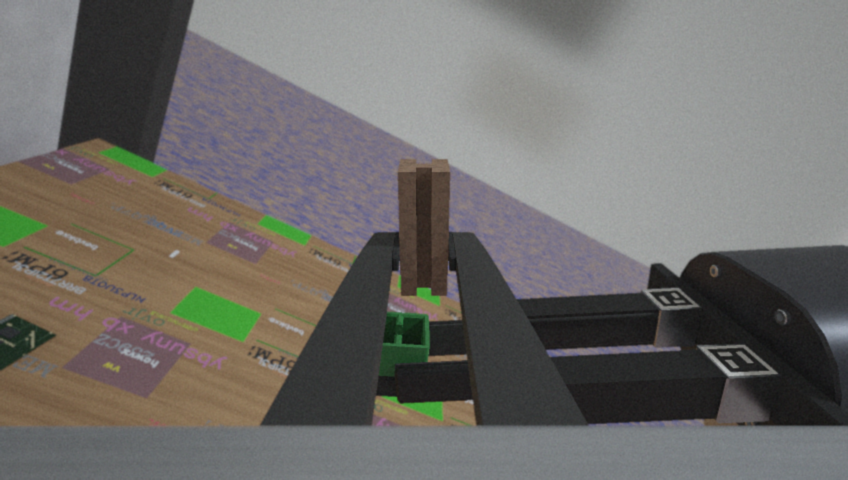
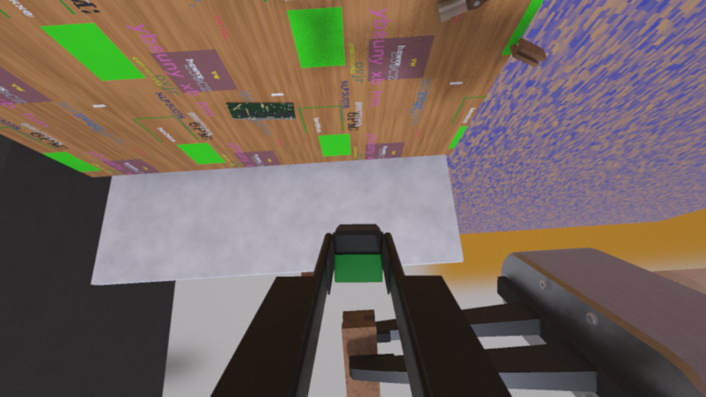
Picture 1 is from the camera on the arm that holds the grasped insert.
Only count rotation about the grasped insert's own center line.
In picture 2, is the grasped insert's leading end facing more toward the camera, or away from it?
Toward
